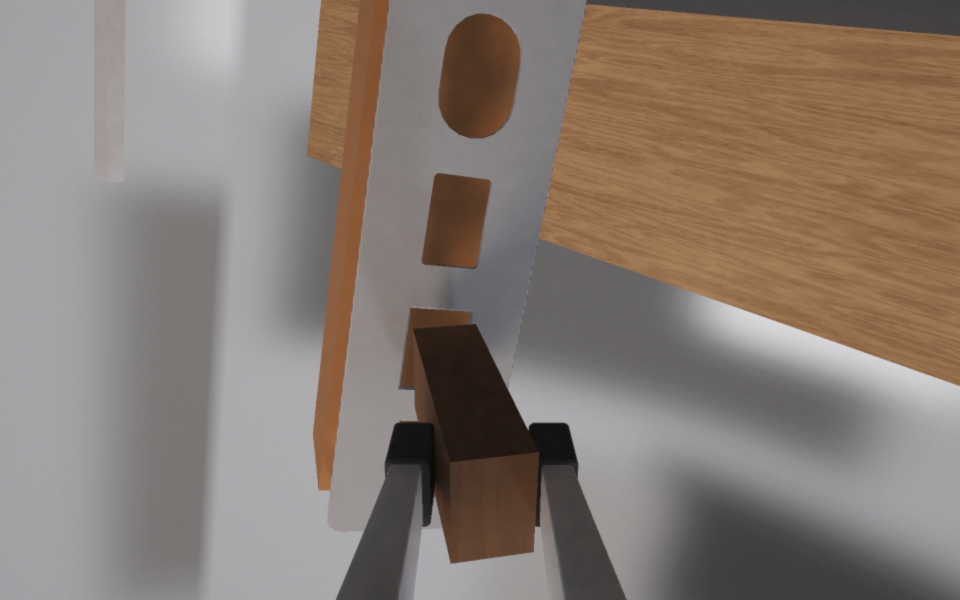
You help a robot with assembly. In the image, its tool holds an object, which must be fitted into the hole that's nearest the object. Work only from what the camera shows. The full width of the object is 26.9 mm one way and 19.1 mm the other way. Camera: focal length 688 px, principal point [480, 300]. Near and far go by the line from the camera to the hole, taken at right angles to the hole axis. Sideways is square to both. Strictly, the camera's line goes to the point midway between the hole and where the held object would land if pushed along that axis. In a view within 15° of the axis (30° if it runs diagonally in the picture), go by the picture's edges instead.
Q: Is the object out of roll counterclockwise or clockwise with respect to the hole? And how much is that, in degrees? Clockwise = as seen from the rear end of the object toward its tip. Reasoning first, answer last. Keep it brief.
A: Across its tip, its midline runs from [413, 369] to [475, 363]
Matched to the hole, that would run from [414, 364] to [475, 368]
So it's rolled about 10° counterclockwise
Answer: counterclockwise, 10°
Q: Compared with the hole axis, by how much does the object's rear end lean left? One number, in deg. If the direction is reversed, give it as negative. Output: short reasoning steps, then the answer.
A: Tip at [444, 366]
50 mm back along its center line: [477, 462]
If it were straight, that would be at [491, 456]
The difference has a component of 15.5 px left
At about 4.2 px/mm, that's 15.5 / 4.2 = 3.7 mm
Its rear end leans asin(3.7 / 50) = 4° that way, so its tip points right
Answer: 4
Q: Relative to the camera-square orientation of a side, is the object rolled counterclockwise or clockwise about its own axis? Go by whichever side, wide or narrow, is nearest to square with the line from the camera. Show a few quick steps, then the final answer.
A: Across its tip, its midline runs from [413, 369] to [475, 363]
Square to the camera, that would run from [415, 376] to [474, 356]
So it's rolled about 16° clockwise
Answer: clockwise
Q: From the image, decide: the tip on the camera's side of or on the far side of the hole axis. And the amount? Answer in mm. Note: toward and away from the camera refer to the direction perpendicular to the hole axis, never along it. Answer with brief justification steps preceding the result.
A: Tip at [444, 366], hole at [435, 350]
Gap along the axis ≈ 12.7 mm
Pushed straight in, it lands at [436, 349]
Its miss has a component of 0.8 px towards the camera
Scale that way ≈ 2.76 px/mm
Offset = 0.8 / 2.76 = 0.3 mm
Answer: camera's side, 0.3 mm
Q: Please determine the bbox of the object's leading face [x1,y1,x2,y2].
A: [412, 323, 476, 407]
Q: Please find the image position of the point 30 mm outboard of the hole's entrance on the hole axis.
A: [458, 393]
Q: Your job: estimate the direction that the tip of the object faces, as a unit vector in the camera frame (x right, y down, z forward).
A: [-0.20, -0.37, 0.91]
